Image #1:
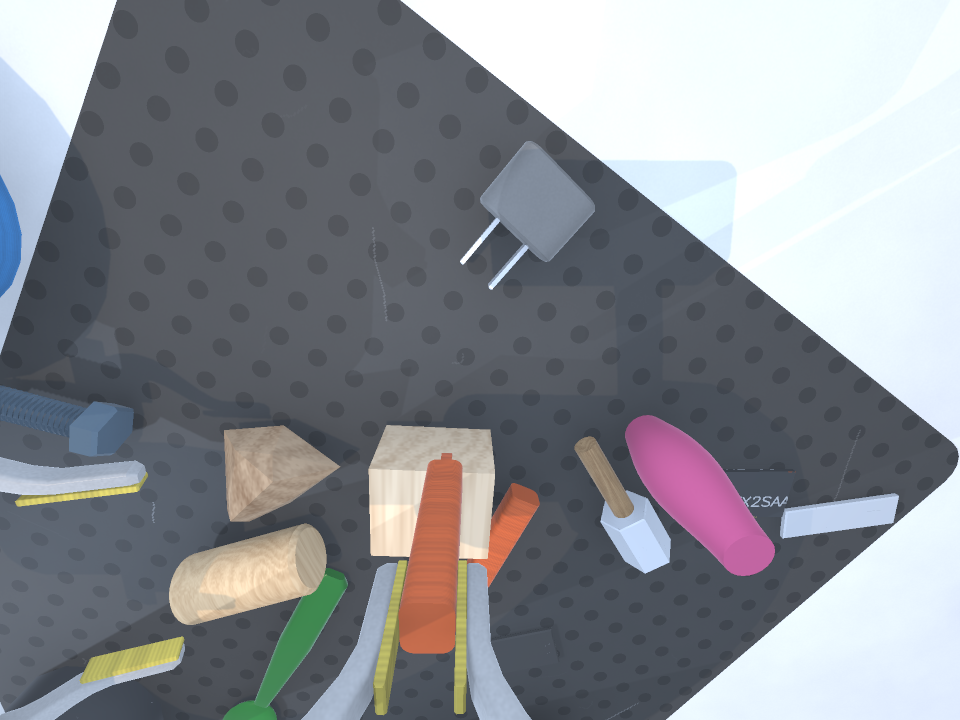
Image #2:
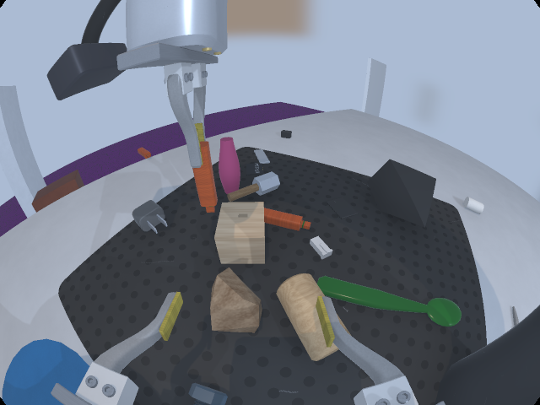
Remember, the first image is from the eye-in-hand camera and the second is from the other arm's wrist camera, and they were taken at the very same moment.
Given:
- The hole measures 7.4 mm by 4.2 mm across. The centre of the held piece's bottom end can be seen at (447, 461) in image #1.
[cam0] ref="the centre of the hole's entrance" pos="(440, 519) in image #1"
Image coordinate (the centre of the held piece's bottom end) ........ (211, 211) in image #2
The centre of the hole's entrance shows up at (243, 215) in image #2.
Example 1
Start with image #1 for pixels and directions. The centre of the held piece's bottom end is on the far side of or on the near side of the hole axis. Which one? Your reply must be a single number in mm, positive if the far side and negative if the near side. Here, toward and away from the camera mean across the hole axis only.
-26.3
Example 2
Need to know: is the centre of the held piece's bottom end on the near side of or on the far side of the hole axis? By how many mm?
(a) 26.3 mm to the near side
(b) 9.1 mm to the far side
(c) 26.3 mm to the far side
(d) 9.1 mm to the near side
a
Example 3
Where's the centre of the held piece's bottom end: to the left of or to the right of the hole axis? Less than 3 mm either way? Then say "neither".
neither
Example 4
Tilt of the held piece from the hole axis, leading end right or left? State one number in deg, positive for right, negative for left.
+1
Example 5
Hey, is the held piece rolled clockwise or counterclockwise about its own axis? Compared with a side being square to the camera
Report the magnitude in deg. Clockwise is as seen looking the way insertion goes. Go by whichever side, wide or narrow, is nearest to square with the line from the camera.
Counterclockwise, 6 deg
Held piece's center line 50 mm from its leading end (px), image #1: (431, 594)
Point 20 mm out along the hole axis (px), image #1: (436, 564)
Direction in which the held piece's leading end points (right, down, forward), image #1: [-0.01, -0.31, 0.95]
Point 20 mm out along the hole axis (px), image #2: (241, 195)
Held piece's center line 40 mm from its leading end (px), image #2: (202, 167)
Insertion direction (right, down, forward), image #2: [-0.01, 0.80, 0.60]
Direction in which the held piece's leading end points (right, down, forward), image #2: [-0.01, 0.79, 0.62]
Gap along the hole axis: 3.7 mm
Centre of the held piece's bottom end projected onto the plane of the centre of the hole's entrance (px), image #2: (211, 214)
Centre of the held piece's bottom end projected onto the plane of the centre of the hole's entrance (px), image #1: (447, 455)
